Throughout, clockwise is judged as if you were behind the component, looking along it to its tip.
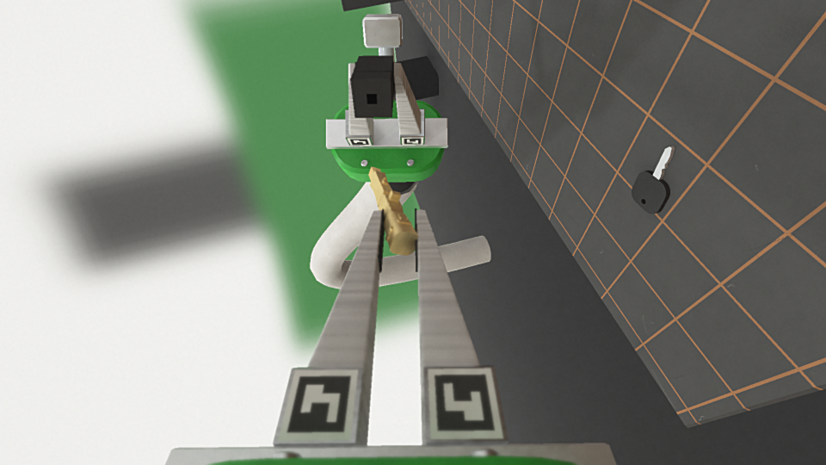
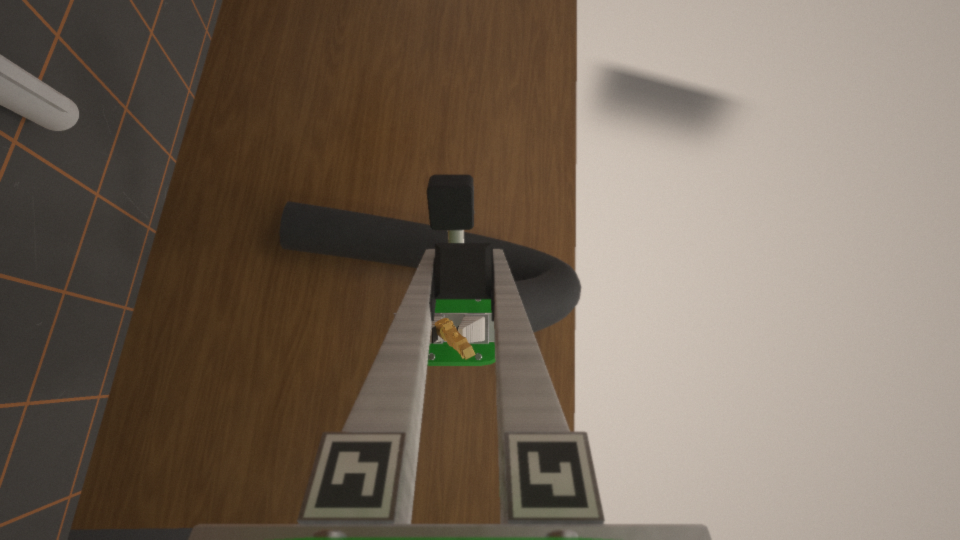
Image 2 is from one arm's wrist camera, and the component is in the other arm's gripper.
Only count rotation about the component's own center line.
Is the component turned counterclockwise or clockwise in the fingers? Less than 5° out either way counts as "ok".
Clockwise
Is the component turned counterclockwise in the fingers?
No
